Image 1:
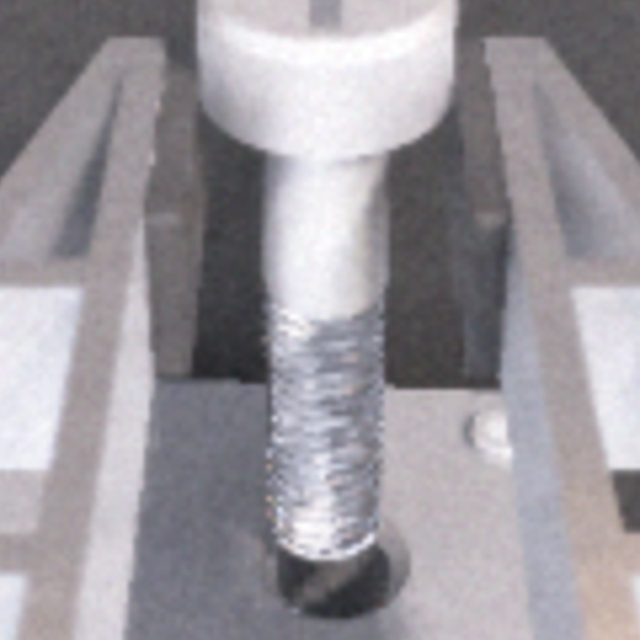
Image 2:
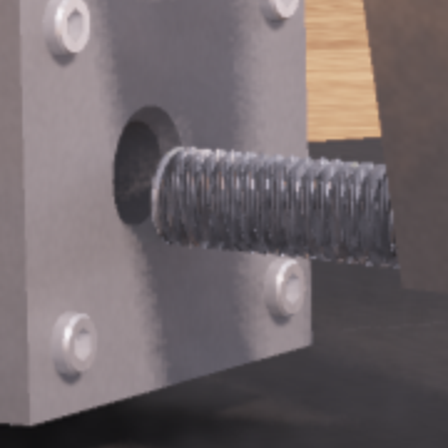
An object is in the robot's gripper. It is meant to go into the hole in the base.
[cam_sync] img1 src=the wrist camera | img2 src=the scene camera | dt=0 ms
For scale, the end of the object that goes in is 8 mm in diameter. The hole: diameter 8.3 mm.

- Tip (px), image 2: [173, 195]
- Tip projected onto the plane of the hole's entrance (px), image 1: [324, 539]
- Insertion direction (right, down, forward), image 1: [-0.03, 0.86, 0.52]
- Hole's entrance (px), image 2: [148, 174]
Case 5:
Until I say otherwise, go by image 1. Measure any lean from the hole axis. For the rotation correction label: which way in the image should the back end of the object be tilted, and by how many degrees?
Right, 2°
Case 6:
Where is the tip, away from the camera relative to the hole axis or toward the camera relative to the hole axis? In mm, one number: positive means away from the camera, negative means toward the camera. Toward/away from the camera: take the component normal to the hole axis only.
+2
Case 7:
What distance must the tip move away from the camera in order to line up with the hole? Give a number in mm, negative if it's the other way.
-2
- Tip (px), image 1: [325, 521]
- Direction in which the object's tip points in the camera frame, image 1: [0.00, 0.88, 0.48]
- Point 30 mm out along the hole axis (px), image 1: [349, 214]
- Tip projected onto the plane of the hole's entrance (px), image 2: [153, 194]
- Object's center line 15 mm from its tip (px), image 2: [344, 211]
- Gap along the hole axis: 2 mm
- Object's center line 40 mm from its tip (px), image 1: [326, 20]
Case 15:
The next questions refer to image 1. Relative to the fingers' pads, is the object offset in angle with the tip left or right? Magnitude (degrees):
0°
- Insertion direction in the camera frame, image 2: [-0.81, -0.01, 0.58]
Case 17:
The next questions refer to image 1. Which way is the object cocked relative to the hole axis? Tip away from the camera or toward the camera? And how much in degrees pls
Toward, 2°
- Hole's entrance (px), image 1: [333, 558]
